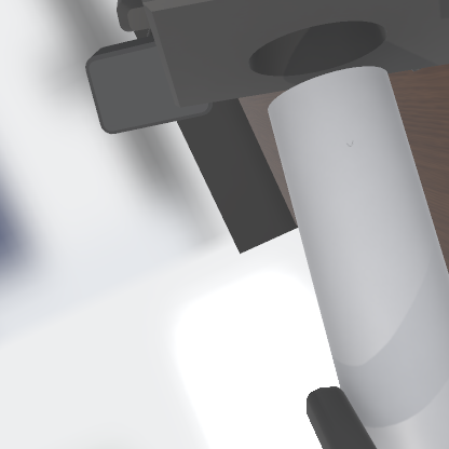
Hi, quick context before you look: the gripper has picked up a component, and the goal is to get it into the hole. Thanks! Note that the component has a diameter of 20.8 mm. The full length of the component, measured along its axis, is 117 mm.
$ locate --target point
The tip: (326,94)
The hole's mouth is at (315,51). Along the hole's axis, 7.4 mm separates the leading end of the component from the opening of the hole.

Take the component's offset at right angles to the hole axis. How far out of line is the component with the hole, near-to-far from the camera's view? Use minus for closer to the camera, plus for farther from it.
+2 mm
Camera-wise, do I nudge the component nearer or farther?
nearer
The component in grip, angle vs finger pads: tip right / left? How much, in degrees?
left, 8°
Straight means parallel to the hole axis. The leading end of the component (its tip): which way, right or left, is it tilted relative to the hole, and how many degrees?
Left, 6°
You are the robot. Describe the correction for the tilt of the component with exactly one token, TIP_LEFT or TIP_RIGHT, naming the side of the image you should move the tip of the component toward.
TIP_RIGHT
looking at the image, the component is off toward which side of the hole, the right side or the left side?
the right side
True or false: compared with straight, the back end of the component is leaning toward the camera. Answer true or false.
true
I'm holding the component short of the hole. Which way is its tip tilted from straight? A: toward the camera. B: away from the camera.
B
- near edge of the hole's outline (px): (311,26)
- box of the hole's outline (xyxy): [248, 21, 386, 76]
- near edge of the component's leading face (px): (322,74)
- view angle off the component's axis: 72°
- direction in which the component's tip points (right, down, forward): [-0.20, -0.96, 0.19]
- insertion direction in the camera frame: [-0.12, -0.99, 0.12]
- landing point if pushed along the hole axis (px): (319,54)
